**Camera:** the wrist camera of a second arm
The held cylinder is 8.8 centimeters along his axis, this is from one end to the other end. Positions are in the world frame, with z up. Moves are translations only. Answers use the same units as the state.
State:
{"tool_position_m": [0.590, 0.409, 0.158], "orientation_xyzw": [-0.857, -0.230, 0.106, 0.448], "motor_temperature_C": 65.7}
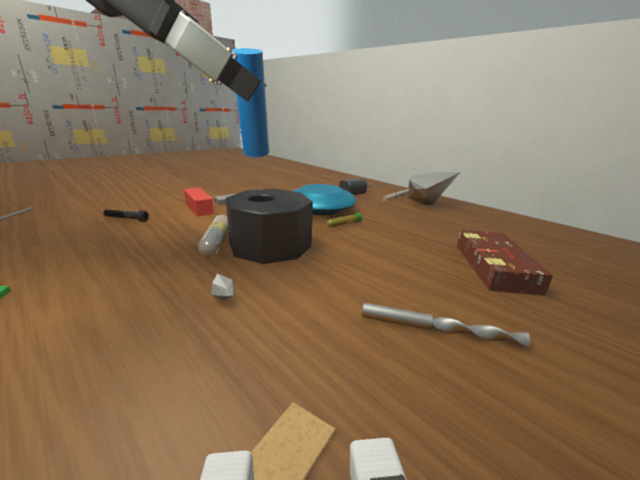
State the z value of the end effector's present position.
0.158 m

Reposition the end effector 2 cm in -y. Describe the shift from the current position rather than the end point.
[0.000, -0.020, 0.000]
